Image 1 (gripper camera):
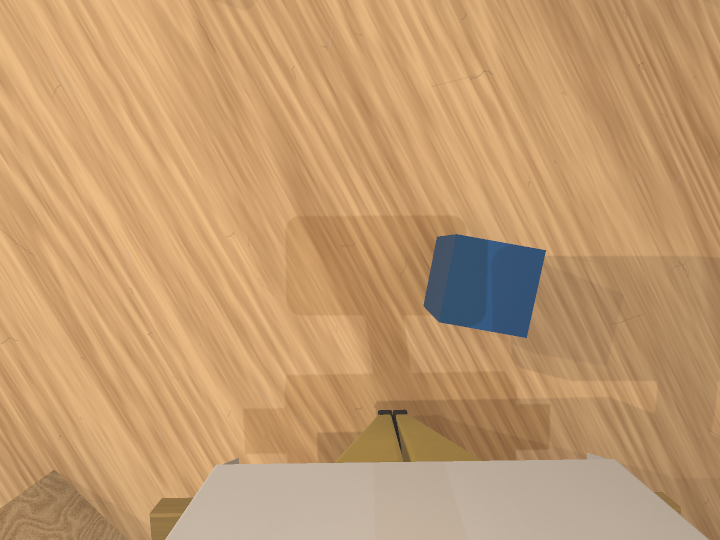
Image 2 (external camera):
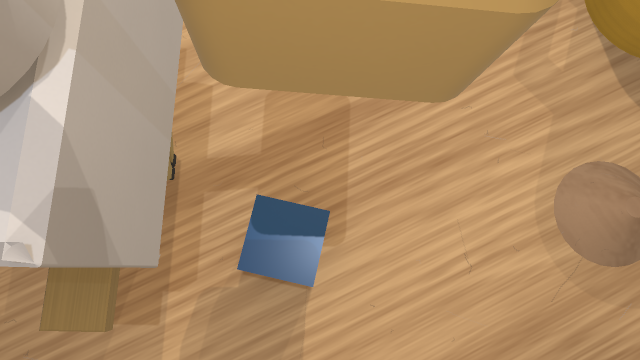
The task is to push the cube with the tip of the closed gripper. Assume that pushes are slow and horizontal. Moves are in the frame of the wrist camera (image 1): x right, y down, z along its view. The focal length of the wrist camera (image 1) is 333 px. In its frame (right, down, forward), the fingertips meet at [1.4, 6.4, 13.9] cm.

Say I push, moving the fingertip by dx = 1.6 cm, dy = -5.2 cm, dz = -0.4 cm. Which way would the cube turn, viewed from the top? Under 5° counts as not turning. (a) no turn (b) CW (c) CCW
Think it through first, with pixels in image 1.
The push goes from [392, 422] to [433, 298].
In image 1, it goes mostly up.
The center of mass is at [476, 281].
The push's line passes left of the center of mass.
Pushing up, left of the center of mass, turns it clockwise.
Answer: b

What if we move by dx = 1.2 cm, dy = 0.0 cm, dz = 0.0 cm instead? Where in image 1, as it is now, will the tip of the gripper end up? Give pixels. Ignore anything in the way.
[420, 422]

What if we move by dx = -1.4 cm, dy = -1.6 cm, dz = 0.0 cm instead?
[359, 382]

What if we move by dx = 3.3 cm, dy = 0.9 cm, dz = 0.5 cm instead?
[468, 437]
